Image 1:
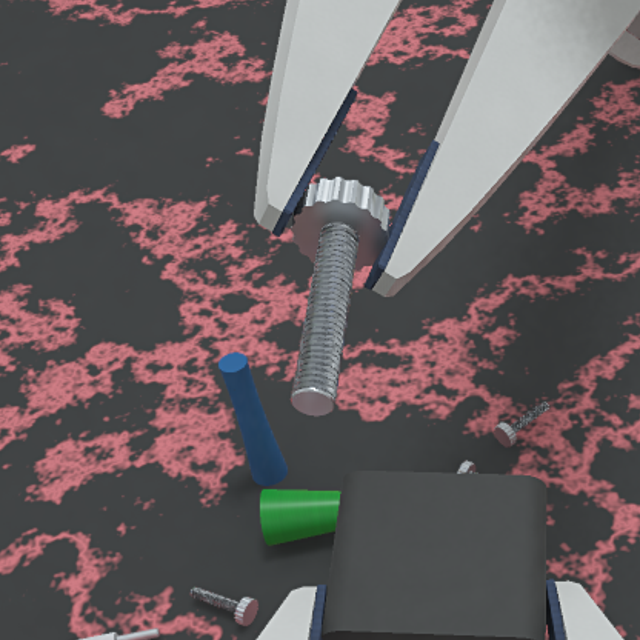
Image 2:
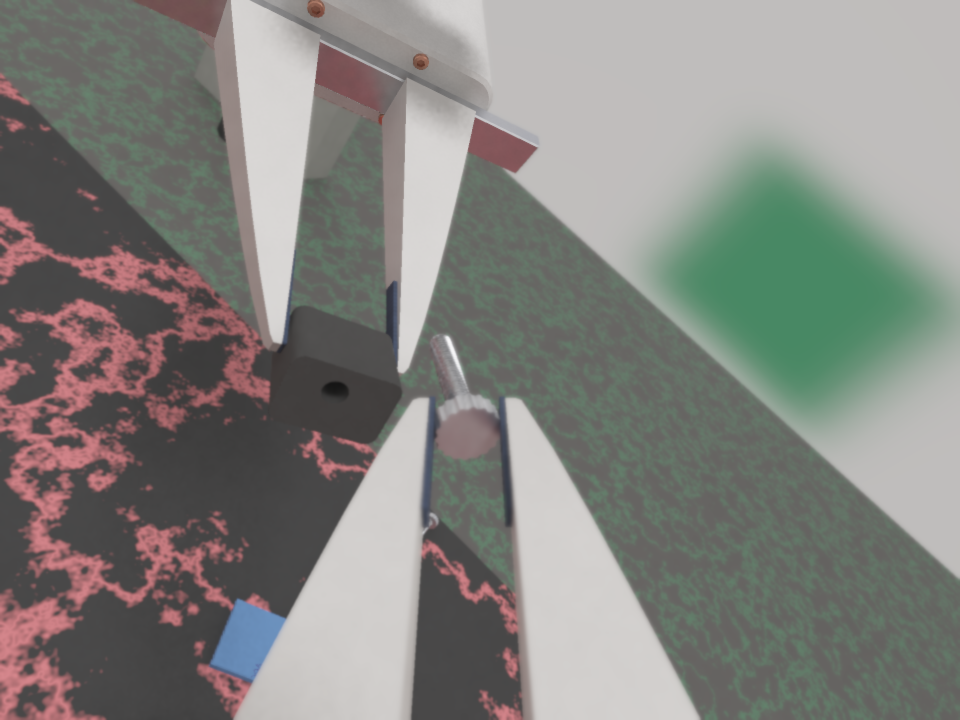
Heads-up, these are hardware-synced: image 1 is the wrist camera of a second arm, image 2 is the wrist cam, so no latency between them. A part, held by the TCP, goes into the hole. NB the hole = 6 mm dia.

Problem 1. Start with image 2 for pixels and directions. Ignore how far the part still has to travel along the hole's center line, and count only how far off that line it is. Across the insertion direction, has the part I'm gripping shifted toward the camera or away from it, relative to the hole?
It has shifted toward the camera.
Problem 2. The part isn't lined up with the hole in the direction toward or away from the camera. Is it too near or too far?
Too near
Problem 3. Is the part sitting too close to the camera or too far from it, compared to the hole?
Too close
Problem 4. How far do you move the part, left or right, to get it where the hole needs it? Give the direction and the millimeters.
23.6 mm left
